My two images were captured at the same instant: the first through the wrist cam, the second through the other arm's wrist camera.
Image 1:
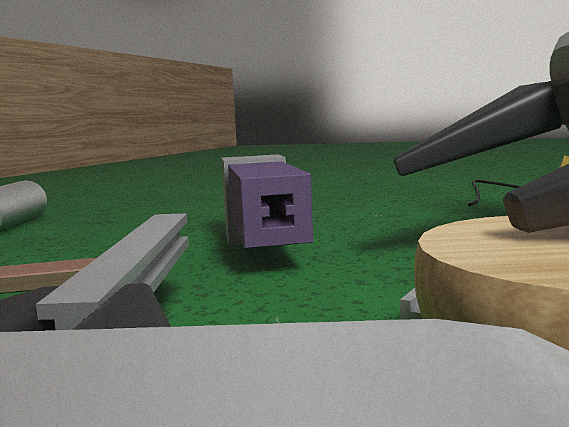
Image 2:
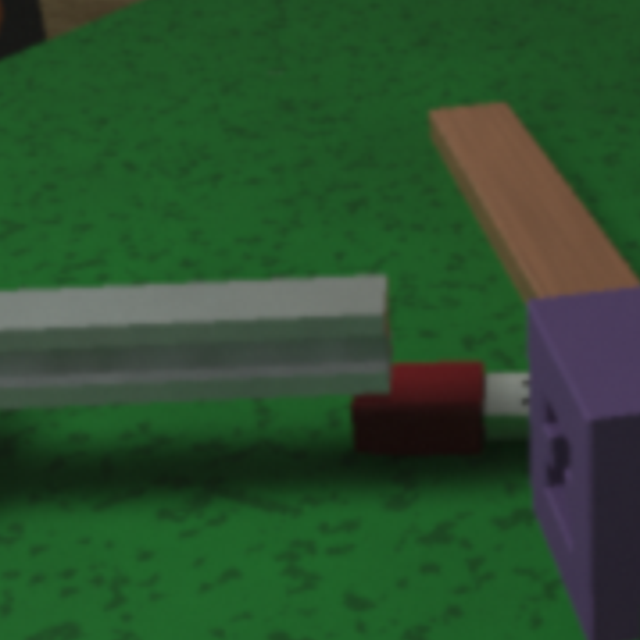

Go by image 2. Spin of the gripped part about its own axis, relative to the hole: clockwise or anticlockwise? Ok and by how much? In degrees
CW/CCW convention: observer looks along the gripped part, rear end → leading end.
1 degree clockwise
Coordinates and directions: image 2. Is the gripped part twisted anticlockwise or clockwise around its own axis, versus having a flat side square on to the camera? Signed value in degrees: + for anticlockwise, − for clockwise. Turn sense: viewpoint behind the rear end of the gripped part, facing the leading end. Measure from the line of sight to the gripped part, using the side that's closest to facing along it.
-27
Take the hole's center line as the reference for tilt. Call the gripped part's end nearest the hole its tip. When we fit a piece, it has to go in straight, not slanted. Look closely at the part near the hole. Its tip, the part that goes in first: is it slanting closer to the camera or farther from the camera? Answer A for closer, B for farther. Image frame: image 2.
A
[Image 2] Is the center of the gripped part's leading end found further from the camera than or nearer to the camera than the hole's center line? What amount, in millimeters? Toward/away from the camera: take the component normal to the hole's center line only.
34.9 mm further
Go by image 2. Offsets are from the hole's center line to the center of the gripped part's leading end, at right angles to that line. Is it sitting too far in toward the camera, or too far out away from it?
Too far out away from it
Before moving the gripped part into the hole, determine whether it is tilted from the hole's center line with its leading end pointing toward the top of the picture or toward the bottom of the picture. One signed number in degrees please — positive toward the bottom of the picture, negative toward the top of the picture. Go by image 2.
5
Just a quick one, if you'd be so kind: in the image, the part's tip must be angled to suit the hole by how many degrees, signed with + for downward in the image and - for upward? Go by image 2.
-5°
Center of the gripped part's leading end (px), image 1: [171, 229]
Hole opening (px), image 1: [277, 211]
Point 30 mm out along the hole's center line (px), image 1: [292, 226]
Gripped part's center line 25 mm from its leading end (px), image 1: [154, 247]
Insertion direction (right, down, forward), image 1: [-0.17, -0.16, 0.97]
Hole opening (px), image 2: [556, 468]
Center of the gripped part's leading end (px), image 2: [388, 333]
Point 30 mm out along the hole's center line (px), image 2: [268, 507]
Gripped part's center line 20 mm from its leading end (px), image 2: [230, 339]
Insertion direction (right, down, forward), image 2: [0.98, -0.13, 0.15]
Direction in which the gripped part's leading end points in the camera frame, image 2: [1.00, -0.04, 0.00]
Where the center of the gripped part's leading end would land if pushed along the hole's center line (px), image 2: [486, 321]
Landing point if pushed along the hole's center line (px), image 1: [173, 223]
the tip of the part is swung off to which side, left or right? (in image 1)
right
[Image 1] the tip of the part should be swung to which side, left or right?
left
